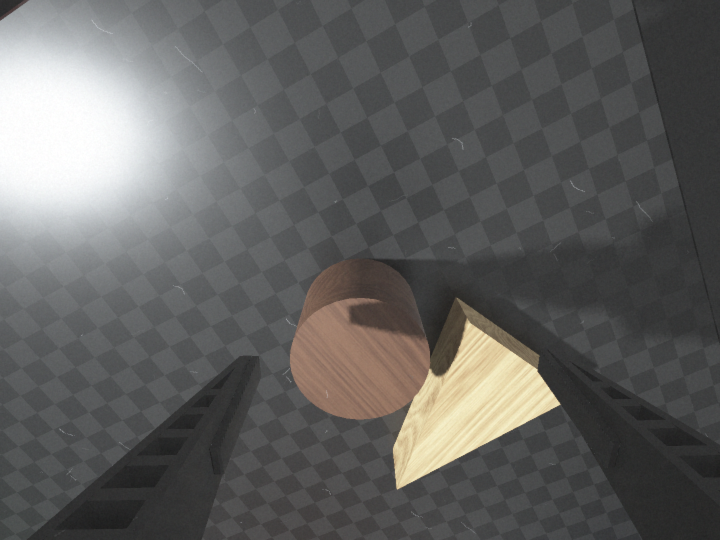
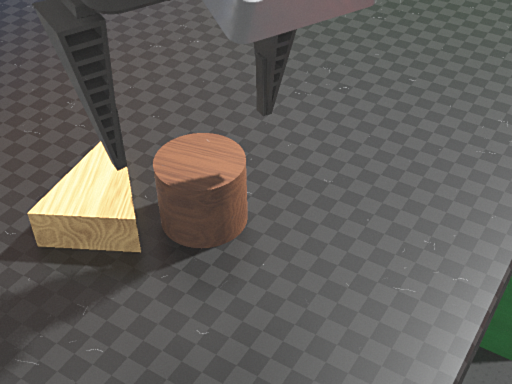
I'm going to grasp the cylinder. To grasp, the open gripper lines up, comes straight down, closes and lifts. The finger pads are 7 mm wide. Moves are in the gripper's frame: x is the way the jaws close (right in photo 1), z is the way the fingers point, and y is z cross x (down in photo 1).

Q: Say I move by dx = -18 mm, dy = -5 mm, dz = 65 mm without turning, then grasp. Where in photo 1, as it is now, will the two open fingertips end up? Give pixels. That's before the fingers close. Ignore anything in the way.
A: (252, 275) and (439, 271)

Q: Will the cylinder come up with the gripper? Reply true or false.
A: false

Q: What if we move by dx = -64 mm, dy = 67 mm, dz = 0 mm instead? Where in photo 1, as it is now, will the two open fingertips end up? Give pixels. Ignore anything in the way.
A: (101, 530) and (333, 526)

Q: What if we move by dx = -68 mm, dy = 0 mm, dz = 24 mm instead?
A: (85, 331) and (318, 326)
